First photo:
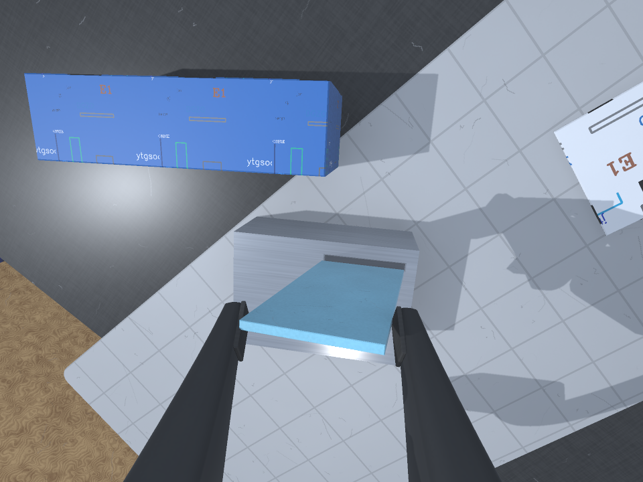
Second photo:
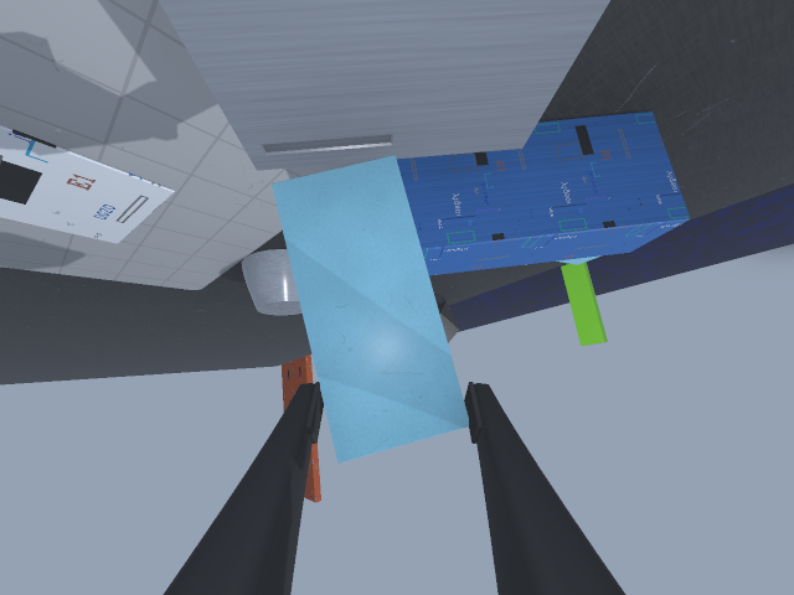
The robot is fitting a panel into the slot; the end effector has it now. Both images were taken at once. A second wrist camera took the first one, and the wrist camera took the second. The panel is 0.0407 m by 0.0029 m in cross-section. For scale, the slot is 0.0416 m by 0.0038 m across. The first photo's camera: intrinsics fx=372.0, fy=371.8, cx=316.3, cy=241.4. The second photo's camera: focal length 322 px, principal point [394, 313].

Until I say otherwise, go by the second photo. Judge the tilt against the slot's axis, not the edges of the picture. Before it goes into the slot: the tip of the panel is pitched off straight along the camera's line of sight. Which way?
Toward the lens
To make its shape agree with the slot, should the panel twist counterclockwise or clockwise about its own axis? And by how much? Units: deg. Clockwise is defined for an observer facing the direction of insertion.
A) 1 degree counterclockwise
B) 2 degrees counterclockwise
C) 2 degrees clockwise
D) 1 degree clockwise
C
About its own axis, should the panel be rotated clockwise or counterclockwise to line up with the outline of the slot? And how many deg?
2 degrees clockwise
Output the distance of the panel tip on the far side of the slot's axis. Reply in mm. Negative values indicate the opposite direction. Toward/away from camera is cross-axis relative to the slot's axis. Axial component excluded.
0.5
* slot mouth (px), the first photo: [364, 263]
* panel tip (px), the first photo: [361, 267]
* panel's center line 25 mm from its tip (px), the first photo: [352, 279]
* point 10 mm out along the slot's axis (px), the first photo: [363, 269]
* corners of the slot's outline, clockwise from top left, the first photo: [324, 255], [405, 264], [404, 271], [324, 262]
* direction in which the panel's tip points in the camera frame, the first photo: [0.28, -0.14, 0.95]
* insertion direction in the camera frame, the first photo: [0.15, -0.26, 0.95]
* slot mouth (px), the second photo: [328, 144]
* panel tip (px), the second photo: [334, 171]
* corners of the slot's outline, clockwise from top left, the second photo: [262, 145], [391, 135], [391, 144], [266, 154]
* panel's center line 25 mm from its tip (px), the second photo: [353, 243]
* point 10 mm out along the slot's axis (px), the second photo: [331, 171]
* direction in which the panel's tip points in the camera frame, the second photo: [-0.26, -0.96, 0.09]
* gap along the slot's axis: 9.5 mm
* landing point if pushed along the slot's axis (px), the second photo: [332, 145]
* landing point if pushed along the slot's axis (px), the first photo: [362, 261]
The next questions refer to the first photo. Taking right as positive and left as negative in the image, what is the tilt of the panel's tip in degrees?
8°
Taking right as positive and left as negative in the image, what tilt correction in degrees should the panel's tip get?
-8°
